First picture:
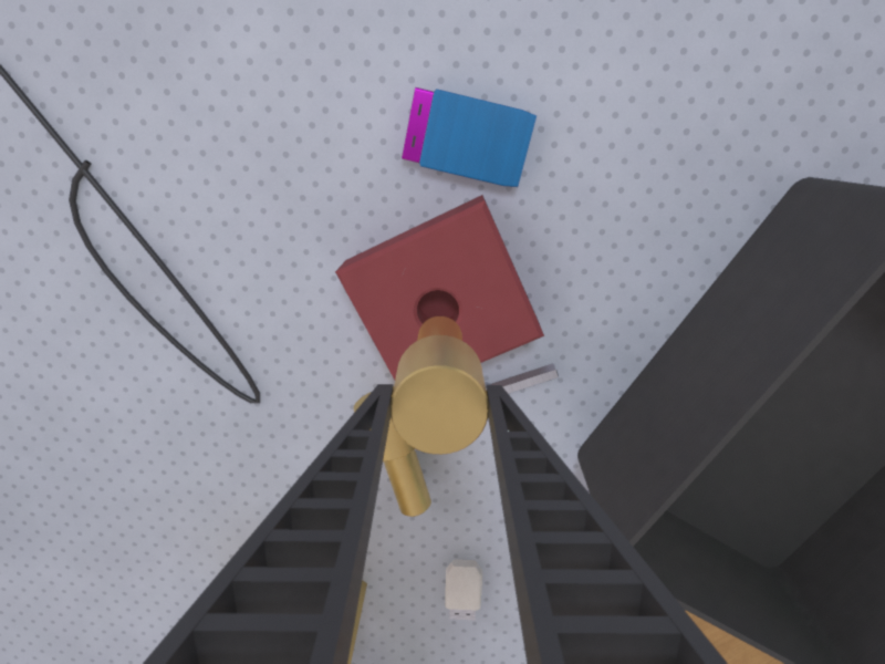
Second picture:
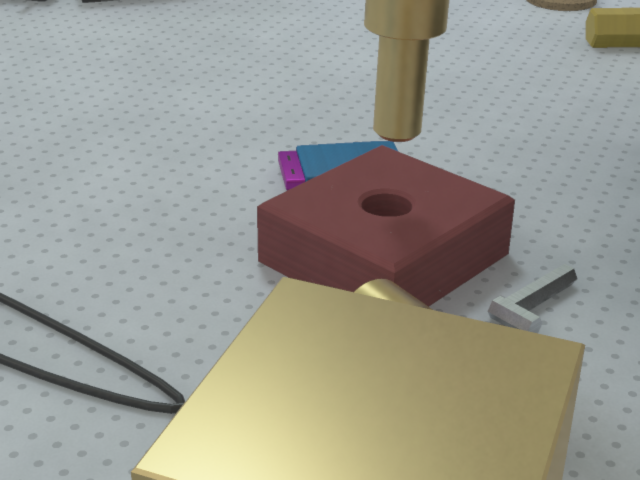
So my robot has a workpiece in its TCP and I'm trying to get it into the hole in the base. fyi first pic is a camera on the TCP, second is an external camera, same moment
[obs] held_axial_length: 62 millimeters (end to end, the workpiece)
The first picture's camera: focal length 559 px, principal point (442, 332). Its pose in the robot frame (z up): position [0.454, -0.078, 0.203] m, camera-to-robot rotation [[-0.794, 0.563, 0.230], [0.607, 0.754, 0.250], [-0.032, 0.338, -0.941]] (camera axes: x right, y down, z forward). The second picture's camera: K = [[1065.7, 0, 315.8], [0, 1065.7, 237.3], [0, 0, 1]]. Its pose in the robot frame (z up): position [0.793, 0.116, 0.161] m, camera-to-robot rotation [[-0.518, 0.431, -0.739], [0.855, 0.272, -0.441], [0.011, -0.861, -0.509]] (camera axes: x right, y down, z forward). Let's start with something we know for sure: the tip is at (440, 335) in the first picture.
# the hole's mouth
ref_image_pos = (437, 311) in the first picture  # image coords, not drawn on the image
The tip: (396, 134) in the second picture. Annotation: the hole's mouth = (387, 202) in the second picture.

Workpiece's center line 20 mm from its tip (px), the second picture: (401, 77)
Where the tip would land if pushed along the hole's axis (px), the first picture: (442, 313)
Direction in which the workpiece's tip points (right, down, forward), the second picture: [-0.04, 0.87, 0.48]
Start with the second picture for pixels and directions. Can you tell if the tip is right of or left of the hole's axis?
Right
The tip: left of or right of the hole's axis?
Right
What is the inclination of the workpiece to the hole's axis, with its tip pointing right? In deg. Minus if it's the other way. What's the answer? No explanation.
-1
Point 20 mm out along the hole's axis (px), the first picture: (435, 327)
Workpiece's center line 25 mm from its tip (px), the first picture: (439, 360)
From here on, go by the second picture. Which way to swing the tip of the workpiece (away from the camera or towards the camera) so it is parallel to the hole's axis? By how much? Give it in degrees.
2° away
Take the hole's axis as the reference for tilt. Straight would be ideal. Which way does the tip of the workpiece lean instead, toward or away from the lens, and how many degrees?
Toward the lens, 2°
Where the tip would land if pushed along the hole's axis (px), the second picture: (393, 202)
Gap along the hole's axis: 25.7 mm
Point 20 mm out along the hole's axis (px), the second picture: (389, 149)
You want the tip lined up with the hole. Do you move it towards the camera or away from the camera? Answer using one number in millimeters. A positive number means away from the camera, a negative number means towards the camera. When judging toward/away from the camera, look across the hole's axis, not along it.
0.1
